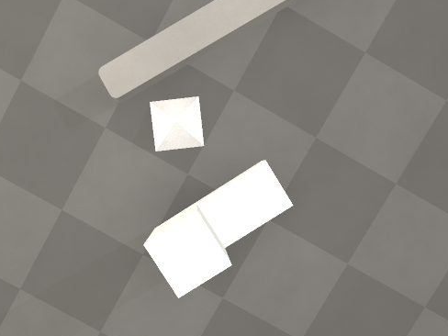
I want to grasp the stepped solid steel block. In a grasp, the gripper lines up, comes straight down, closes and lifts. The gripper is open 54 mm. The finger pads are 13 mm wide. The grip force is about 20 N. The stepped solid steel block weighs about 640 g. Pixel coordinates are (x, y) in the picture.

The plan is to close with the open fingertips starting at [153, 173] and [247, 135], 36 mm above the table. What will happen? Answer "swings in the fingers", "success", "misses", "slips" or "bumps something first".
misses
